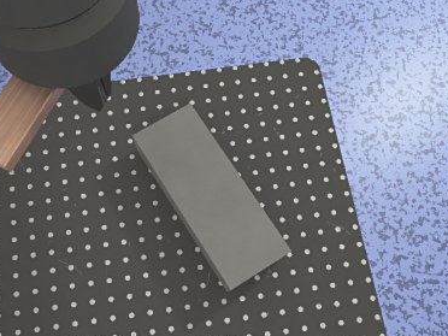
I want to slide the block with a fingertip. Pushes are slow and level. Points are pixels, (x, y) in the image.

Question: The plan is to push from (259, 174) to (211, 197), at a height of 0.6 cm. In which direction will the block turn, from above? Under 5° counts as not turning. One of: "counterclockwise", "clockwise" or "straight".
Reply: straight
